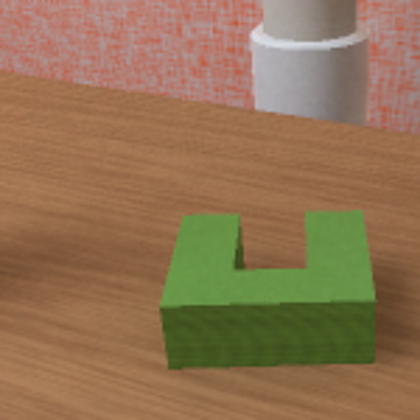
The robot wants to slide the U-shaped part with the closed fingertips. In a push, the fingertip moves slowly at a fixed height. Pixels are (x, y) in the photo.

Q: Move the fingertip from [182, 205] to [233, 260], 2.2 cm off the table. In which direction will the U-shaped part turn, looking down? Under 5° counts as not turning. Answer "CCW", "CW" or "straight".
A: CCW
